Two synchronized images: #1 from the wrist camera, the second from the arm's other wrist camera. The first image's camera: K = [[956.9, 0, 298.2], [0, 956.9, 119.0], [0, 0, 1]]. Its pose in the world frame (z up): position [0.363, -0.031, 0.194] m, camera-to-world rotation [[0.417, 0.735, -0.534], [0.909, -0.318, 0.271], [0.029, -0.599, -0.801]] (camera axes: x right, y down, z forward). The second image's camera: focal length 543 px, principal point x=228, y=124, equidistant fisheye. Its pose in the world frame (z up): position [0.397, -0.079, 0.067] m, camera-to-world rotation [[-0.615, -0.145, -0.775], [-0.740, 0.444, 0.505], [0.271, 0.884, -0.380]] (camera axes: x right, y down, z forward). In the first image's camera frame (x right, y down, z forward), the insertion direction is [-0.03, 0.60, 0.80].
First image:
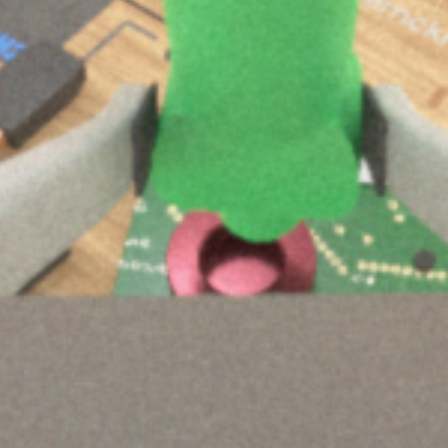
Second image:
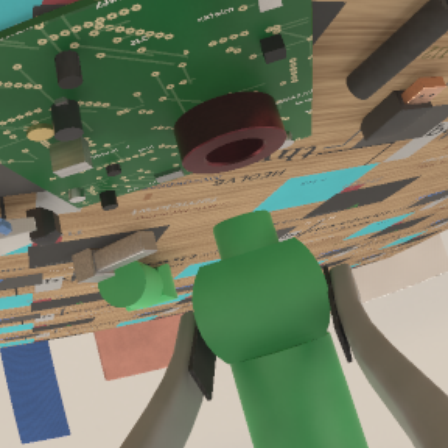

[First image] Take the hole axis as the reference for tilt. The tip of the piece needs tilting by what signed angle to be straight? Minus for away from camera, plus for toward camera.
-2°
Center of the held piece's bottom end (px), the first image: x=261, y=205
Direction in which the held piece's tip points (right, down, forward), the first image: [-0.03, 0.63, 0.78]
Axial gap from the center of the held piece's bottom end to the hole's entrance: 19.5 mm
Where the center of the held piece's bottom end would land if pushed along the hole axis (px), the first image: x=261, y=253
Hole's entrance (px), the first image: x=241, y=255
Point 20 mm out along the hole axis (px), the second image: x=254, y=216
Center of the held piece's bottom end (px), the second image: x=240, y=220
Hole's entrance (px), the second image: x=235, y=152
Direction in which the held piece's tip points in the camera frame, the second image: [-0.28, -0.90, 0.34]

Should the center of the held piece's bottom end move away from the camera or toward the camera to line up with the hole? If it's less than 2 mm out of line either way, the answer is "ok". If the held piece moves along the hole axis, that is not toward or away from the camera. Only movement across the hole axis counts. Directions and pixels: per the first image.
ok
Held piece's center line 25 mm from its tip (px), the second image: x=266, y=304
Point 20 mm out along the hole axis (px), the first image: x=239, y=205
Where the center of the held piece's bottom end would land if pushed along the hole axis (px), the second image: x=222, y=158
